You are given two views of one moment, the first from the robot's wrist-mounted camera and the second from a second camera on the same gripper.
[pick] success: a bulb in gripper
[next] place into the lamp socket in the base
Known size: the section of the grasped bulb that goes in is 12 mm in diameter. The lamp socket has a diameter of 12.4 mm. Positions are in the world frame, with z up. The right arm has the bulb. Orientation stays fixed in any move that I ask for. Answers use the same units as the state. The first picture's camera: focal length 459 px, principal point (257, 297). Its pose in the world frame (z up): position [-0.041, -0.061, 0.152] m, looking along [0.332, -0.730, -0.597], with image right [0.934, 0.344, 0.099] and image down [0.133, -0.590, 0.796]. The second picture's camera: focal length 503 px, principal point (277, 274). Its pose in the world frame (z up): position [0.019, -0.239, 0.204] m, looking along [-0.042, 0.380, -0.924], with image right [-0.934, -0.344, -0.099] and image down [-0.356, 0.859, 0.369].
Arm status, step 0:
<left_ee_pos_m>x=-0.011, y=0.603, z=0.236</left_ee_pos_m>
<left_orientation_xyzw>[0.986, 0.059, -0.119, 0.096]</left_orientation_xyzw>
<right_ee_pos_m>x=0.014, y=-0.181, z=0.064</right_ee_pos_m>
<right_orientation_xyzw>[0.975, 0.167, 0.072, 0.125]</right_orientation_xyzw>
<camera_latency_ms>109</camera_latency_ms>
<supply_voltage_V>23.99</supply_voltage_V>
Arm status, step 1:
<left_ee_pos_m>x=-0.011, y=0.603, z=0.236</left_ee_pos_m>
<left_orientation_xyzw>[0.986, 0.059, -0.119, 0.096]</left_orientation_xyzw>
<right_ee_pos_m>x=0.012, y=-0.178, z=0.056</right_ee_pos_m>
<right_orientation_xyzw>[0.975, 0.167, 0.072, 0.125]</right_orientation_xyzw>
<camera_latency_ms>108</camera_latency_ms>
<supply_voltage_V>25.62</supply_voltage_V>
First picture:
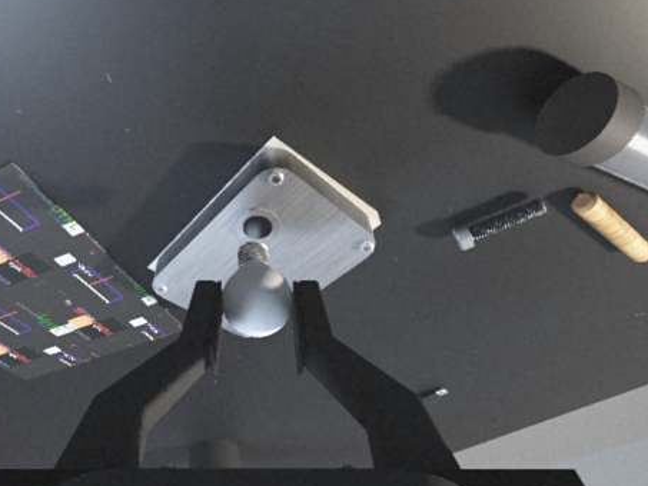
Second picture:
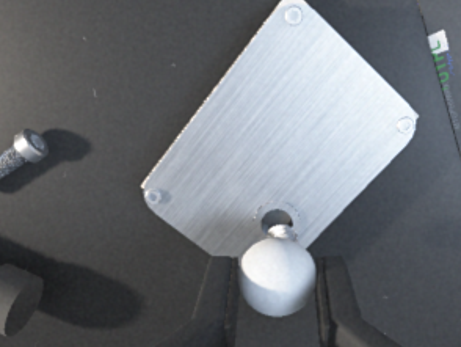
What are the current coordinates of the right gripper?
x=0.012, y=-0.178, z=0.056
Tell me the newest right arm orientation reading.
[0.975, 0.167, 0.072, 0.125]
